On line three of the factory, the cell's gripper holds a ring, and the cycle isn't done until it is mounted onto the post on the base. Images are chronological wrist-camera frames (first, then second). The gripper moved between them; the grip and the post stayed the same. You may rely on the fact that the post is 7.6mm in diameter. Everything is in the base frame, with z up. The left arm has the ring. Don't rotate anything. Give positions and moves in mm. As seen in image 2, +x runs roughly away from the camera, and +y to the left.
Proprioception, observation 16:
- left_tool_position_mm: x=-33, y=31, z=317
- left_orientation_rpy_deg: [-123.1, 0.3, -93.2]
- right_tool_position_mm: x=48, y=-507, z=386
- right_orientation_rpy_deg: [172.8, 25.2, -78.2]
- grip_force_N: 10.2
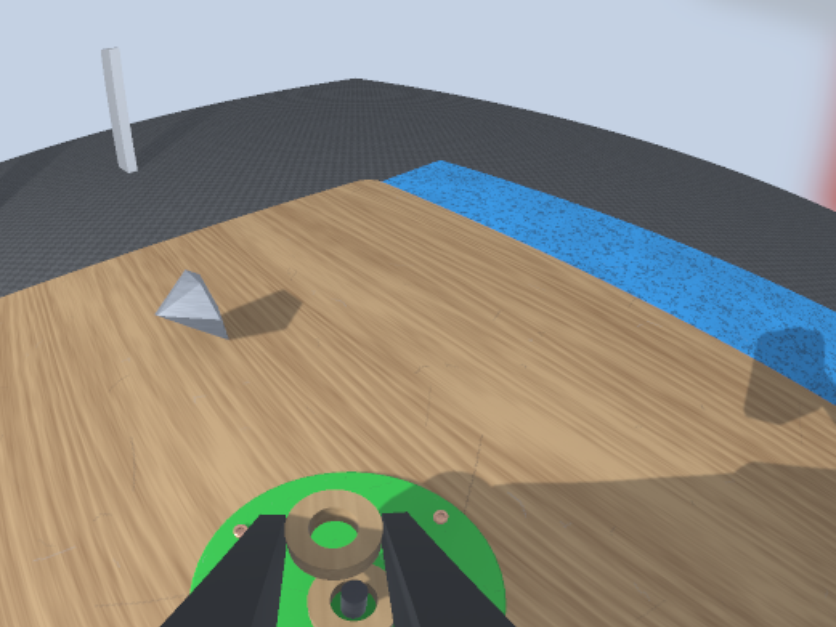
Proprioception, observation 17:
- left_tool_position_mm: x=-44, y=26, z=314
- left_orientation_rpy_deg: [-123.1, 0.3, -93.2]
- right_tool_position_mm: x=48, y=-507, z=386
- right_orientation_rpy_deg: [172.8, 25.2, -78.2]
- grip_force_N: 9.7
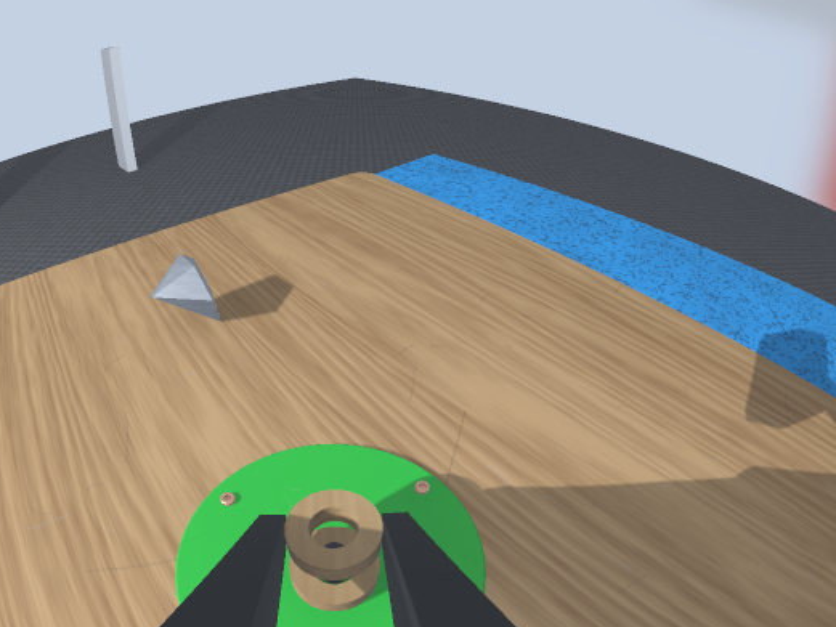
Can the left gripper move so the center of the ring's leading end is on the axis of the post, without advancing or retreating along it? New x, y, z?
x=-48, y=26, z=314
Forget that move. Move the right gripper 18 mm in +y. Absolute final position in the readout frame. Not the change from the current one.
x=48, y=-489, z=386
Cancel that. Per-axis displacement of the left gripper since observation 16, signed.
x=-11, y=-5, z=-3
